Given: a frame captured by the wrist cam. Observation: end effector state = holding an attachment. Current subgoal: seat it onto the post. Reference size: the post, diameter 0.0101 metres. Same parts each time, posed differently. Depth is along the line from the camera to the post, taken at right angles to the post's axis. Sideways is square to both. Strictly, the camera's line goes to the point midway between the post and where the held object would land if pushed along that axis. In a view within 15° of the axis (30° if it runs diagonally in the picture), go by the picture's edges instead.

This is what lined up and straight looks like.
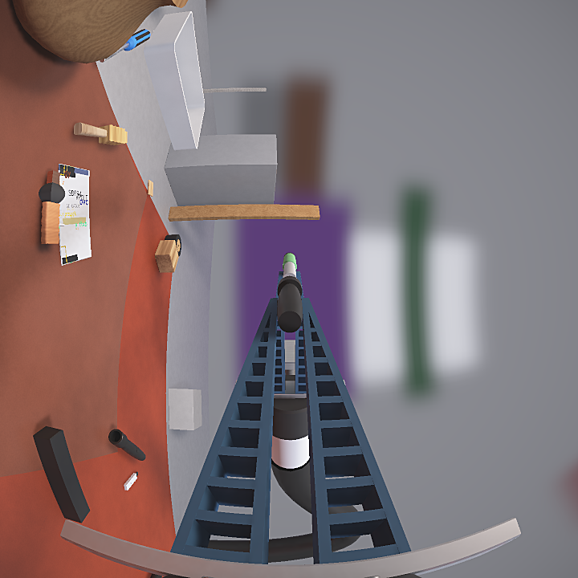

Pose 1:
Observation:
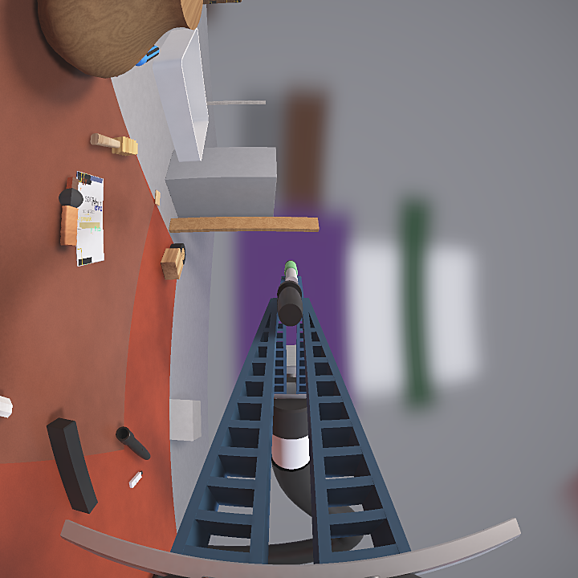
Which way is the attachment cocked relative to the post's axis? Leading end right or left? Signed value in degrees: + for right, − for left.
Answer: -0.2
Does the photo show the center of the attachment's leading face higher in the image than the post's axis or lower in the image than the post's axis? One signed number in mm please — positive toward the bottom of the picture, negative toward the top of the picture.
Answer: -0.8

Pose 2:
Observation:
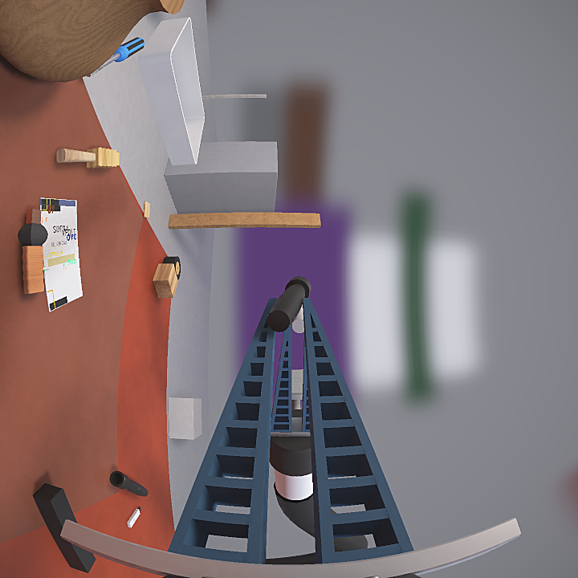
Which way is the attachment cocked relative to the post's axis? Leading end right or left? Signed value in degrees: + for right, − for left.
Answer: 9.4
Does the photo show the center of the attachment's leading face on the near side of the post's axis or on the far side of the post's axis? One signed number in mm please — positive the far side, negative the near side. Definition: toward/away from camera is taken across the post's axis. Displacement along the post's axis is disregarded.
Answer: -26.1

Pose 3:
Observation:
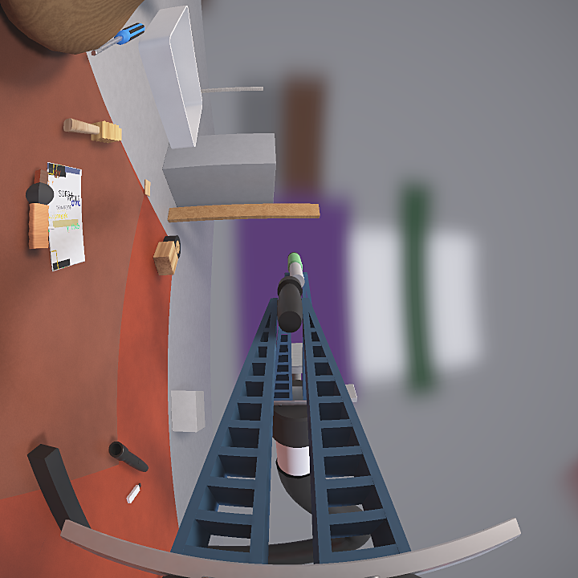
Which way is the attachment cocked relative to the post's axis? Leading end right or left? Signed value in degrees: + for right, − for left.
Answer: 0.1
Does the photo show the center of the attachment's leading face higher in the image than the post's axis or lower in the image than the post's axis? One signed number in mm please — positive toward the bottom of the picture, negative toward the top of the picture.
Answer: 1.3

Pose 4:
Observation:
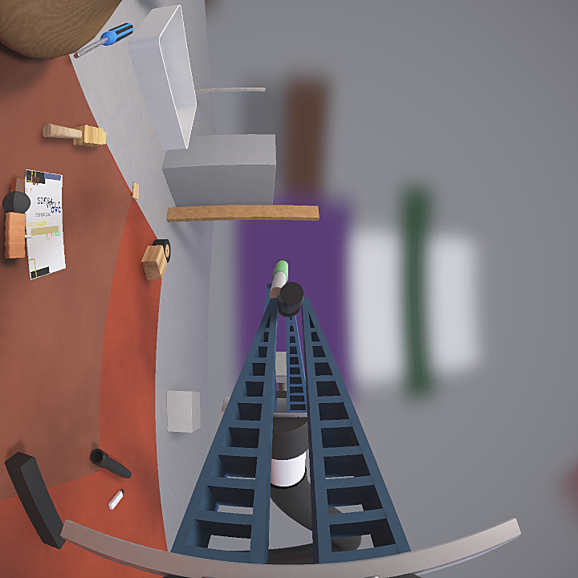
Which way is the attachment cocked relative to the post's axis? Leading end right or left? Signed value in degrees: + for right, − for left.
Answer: -1.5
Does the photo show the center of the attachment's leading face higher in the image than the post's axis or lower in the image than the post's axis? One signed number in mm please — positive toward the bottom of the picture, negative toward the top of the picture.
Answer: 6.6

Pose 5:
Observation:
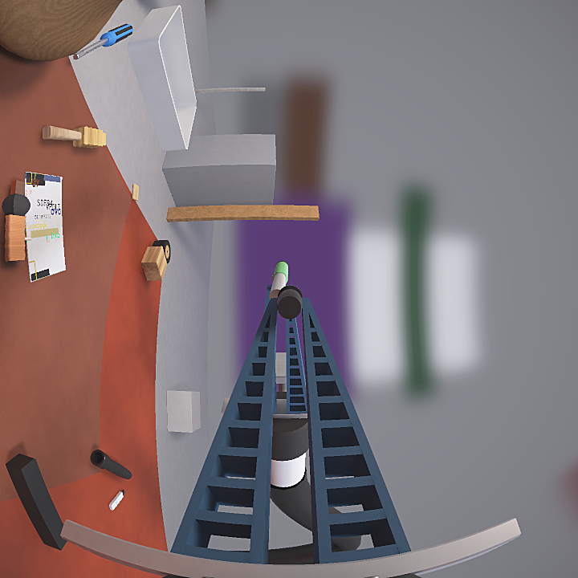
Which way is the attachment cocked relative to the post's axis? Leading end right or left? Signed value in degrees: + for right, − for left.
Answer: 0.3
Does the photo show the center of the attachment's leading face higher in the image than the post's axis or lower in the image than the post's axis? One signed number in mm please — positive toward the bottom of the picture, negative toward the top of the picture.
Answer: -0.4

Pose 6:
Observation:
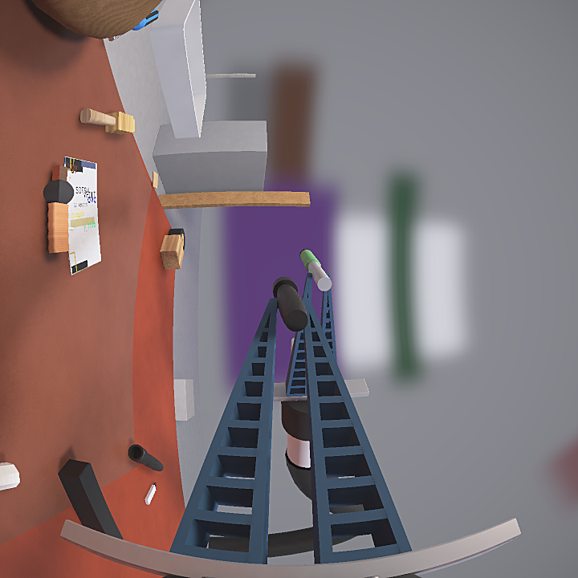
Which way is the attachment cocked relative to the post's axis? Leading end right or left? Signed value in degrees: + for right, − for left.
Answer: -3.9
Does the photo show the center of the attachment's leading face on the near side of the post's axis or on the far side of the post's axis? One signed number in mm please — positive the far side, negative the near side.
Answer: -11.3
